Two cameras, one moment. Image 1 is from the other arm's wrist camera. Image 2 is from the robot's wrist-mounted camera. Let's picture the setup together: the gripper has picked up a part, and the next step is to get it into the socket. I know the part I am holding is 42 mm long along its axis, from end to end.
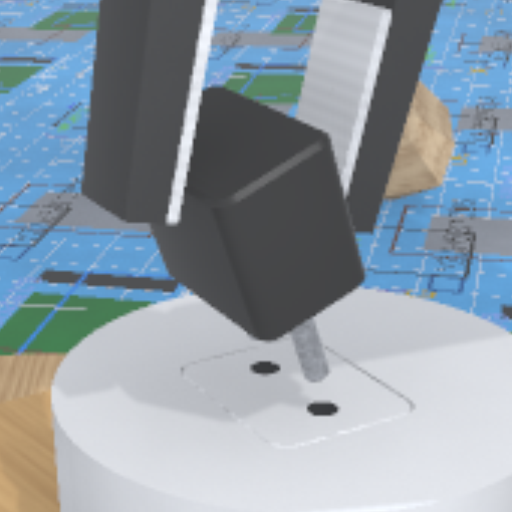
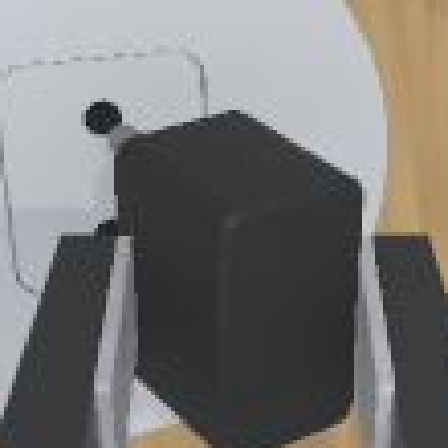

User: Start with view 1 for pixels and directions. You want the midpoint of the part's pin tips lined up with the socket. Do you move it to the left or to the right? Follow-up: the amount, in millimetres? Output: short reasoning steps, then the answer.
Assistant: Tip at [288, 354], socket at [293, 387]
Gap along the axis ≈ 6.8 mm
Pushed straight in, it lands at [286, 389]
Its miss has a component of 6.5 px to the left
Scale that way ≈ 5.58 px/mm
Offset = 6.5 / 5.58 = 1.2 mm
=> Right, 1.2 mm
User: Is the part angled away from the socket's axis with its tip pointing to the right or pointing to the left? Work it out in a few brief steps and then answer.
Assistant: Tip at [288, 354]
30 mm back along its center line: [239, 207]
If it were straight, that would be at [296, 182]
The difference has a component of 55.0 px to the left
At about 6.25 px/mm, that's 55.0 / 6.25 = 8.8 mm
Its rear end leans asin(8.8 / 30) = 17° that way, so its tip points to the right
=> Right
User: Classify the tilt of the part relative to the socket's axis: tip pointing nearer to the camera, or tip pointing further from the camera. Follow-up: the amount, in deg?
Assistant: Further, 12°
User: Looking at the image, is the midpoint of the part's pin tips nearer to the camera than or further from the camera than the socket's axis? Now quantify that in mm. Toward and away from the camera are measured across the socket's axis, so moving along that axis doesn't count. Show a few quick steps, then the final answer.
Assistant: View 1: tip at [288, 354], socket at [293, 387]
View 2: tip at [123, 198], socket at [107, 178]
Let g be the gap along the axis, d the offset away from view 1's camera, and s the offset to the right in view 1
s ≈ -1.2 mm
In view 1 it looks 5.8 mm out along the axis: 0.9 g + 0.45 d = 5.8
In view 2 it looks 1.3 mm across the axis (right is positive): -0.71 d - 0.7 s = 1.3
Solving: g = 6.8 mm, d = -0.6 mm
=> Nearer, 0.6 mm
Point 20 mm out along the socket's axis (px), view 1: [298, 281]
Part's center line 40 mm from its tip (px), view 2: [285, 321]
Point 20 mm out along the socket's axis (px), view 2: [127, 243]
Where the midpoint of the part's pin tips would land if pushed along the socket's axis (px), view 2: [116, 177]
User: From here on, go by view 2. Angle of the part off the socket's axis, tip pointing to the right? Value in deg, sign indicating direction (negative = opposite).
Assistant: -21
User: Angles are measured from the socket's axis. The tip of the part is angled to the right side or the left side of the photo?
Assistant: It is angled to the left side.
